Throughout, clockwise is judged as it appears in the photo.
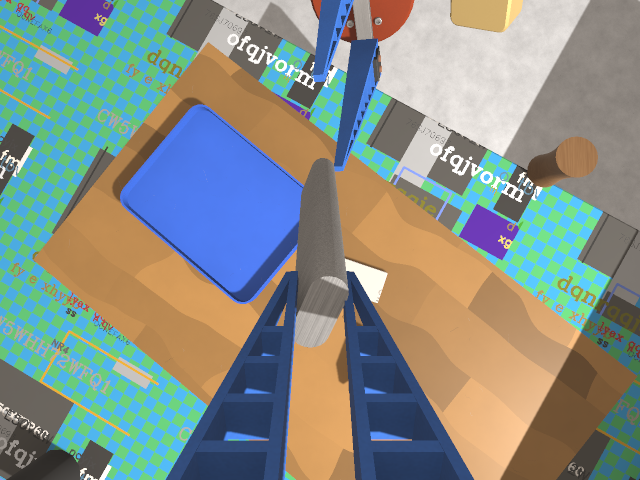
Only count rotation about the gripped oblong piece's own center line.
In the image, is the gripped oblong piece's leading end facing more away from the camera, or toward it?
away

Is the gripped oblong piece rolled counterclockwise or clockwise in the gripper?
clockwise
